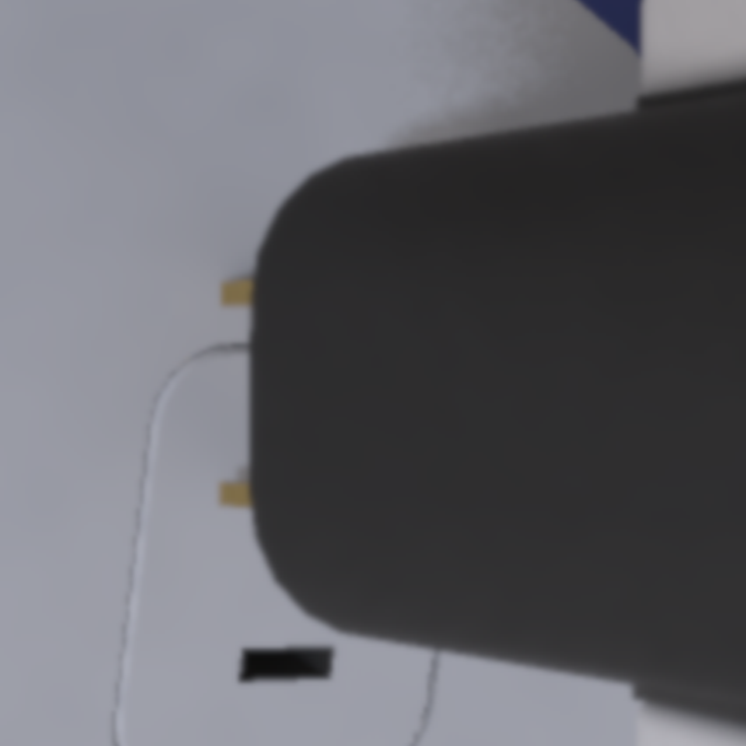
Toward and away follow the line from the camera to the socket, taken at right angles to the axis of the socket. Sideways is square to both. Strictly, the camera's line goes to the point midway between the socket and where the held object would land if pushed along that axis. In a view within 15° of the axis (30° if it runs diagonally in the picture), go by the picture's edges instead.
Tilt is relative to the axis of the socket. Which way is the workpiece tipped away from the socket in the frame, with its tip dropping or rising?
dropping

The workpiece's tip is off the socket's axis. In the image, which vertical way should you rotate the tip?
Up

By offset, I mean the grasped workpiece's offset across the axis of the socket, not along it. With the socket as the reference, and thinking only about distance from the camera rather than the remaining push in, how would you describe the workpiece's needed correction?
Further from the camera

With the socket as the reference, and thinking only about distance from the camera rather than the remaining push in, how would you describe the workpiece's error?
Closer to the camera than the target

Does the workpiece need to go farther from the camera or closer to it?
Farther from the camera, by 10 mm.

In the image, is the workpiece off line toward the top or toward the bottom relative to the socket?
Toward the top
